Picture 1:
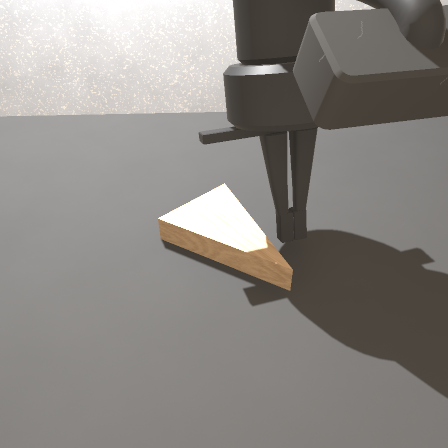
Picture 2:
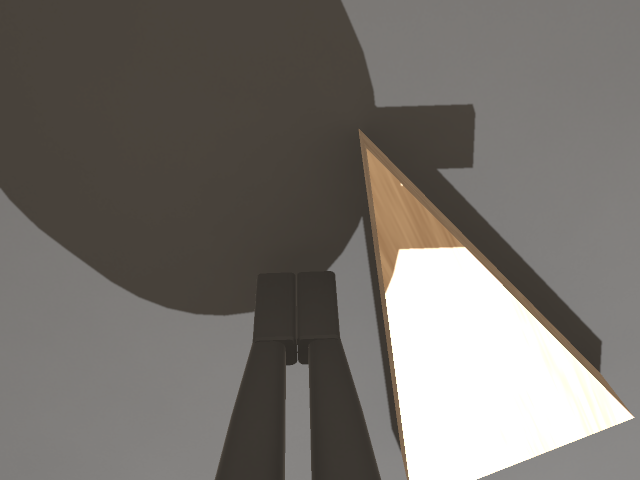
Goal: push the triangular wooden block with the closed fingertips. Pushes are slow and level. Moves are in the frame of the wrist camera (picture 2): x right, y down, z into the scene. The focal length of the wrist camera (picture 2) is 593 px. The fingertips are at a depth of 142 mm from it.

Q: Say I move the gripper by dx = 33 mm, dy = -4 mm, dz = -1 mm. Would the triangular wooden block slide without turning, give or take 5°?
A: No.

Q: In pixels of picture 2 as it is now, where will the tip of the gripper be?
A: [434, 269]

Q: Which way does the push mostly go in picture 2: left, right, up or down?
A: right

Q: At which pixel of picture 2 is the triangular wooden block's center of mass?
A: [467, 352]

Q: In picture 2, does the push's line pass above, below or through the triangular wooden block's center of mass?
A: Above it

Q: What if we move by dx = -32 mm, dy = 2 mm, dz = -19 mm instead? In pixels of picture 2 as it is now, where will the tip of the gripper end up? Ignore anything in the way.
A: [137, 300]
